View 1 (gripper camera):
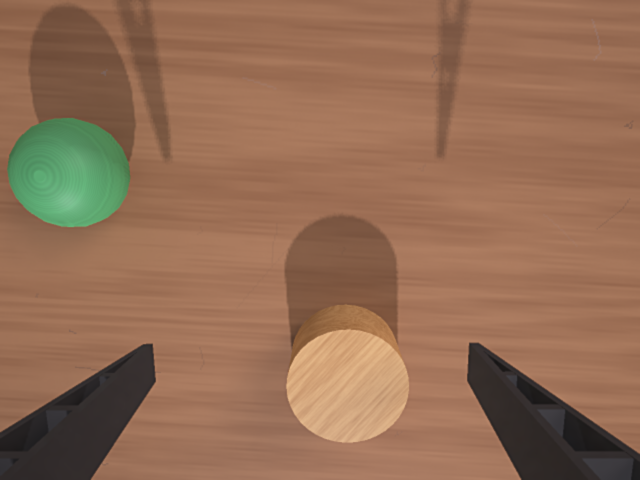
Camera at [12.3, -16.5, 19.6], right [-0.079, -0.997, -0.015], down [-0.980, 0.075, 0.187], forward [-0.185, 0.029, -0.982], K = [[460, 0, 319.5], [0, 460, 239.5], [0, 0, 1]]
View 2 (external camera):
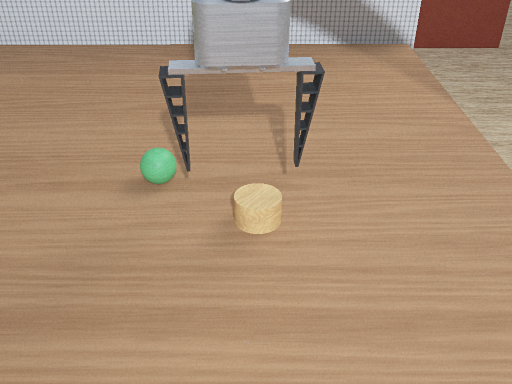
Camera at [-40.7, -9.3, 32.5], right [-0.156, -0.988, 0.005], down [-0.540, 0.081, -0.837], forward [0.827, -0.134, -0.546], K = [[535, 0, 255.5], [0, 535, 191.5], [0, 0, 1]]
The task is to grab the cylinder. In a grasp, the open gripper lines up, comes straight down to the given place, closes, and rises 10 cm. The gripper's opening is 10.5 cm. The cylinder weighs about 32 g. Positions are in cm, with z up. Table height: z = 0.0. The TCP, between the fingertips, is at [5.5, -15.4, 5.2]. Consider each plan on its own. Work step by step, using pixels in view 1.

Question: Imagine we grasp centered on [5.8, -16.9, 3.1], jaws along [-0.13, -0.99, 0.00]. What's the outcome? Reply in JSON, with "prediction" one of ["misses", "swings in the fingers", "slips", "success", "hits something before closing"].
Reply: Open fingertips: [211, 319] and [489, 334]
Their height above the table: 3.1 cm
Way in: clear.
Between the pads: nothing. They close 0.2 cm short of it.
Answer: {"prediction": "misses"}

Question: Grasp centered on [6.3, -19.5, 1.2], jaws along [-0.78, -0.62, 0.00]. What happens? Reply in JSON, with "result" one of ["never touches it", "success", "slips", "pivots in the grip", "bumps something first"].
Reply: Open fingertips: [324, 201] and [491, 379]
Their height above the table: 1.2 cm
Way in: clear.
Between the pads: nothing. They close 1.1 cm to the side of it.
Answer: {"result": "never touches it"}

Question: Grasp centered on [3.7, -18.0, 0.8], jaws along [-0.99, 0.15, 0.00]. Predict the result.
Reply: Open fingertips: [366, 458] and [388, 232]
Their height above the table: 0.8 cm
Way in: clear.
The fingers overlap it by 2.2 cm from their tips.
Width at the pads: 4.5 cm
Once gripped, the pads press on it about 15° from head-on.
Weight: about 32 g
Center of mass: [346, 370], 1.3 cm horizontally from the middle of where it's gripped
The pads can hold that.
Answer: It's held firmly, and lifts cleanly.

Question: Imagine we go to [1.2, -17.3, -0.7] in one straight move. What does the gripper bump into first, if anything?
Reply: Path of the gripper's tip: [310, 362] to [361, 387]
Height above the table: 5.2 cm to -0.7 cm
After 6.8 cm, a finger hits the table at [478, 399].
Answer: The table

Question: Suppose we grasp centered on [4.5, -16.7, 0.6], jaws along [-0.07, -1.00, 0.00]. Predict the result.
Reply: Open fingertips: [225, 334] and [466, 333]
Their height above the table: 0.6 cm
Way in: clear.
The fingers overlap it by 2.3 cm from their tips.
Width at the pads: 4.6 cm
Once gripped, the pads press on it about 10° from head-on.
Weight: about 32 g
Center of mass: [346, 370], 1.3 cm horizontally from the middle of where it's gripped
The pads can hold that.
Answer: It's held firmly, and lifts cleanly.
